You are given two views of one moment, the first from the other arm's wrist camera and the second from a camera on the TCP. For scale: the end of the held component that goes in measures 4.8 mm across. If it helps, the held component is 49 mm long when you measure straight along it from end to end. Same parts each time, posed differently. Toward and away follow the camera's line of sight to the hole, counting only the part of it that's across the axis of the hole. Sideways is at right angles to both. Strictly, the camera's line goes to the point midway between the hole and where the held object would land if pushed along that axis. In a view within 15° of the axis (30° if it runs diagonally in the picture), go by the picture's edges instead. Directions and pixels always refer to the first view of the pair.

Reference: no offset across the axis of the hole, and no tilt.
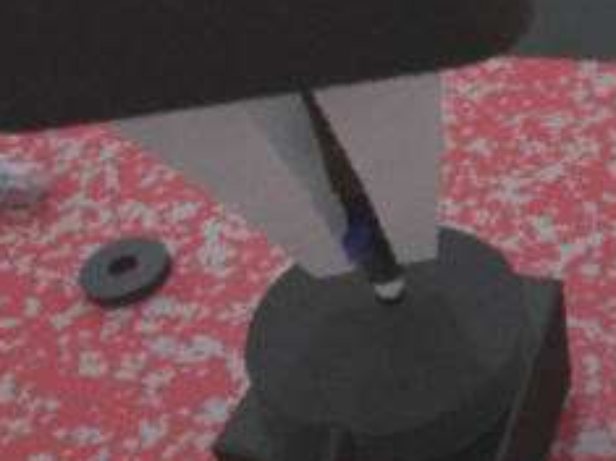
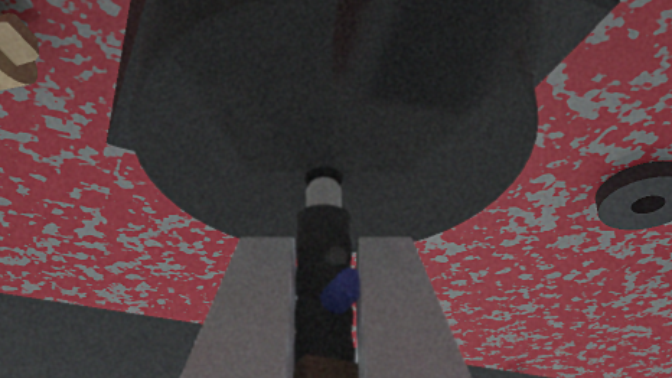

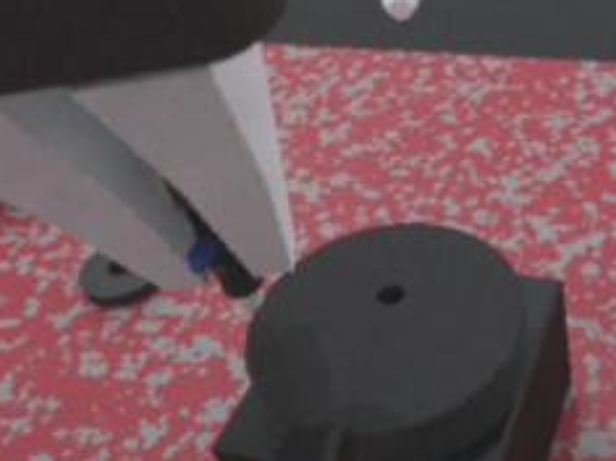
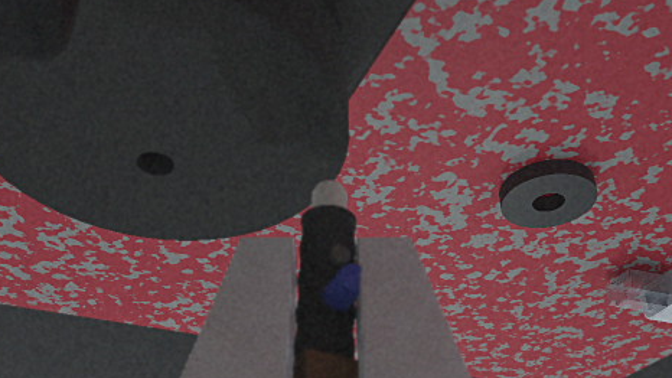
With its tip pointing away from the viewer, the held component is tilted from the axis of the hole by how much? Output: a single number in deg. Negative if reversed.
+3
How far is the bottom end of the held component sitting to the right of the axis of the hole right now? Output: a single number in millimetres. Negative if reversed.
-24
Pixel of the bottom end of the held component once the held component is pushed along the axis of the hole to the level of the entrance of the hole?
(260, 320)
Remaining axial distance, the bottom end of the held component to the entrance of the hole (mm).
5 mm

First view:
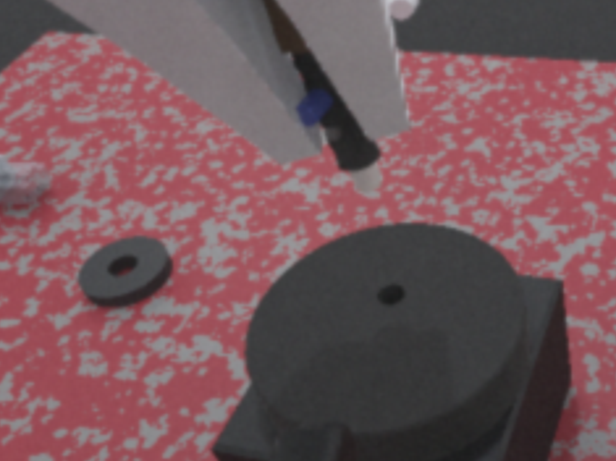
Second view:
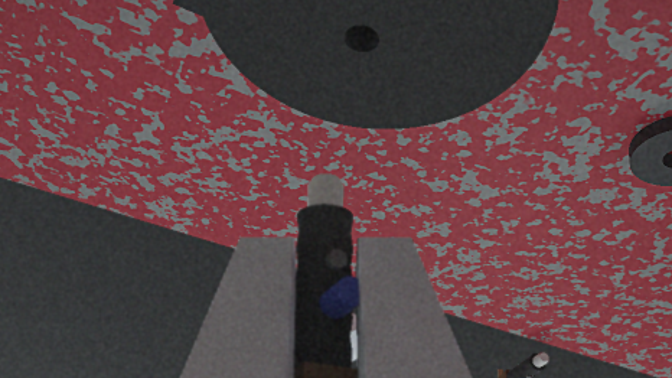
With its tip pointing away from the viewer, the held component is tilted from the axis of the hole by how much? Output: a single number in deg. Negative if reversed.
-7
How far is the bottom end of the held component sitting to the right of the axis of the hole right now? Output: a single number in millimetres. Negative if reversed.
+2
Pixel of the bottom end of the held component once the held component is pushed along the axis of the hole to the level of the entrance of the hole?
(401, 293)
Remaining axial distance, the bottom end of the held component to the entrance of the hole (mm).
27 mm
